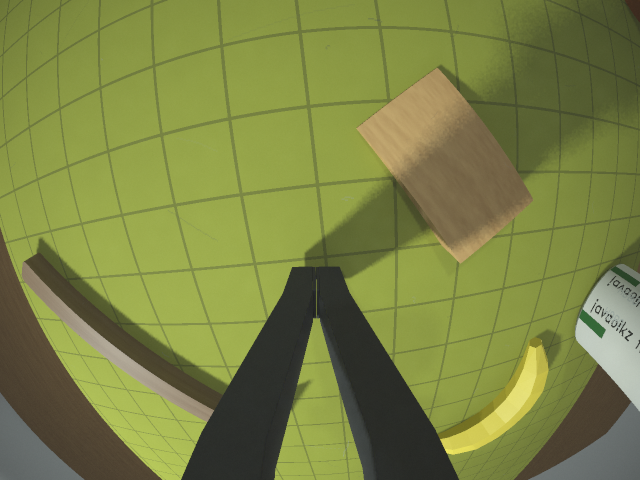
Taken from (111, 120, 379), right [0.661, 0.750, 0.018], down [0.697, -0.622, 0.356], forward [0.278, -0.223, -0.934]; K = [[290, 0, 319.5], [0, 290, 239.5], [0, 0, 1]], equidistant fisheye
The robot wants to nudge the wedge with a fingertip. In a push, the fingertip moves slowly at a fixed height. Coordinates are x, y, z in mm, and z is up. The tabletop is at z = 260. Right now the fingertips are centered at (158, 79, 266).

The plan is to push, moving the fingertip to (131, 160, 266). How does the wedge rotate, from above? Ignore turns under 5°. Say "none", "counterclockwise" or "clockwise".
clockwise

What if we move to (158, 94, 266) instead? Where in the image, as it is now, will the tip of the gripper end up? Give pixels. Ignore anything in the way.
(341, 259)

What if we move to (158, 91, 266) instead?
(335, 264)
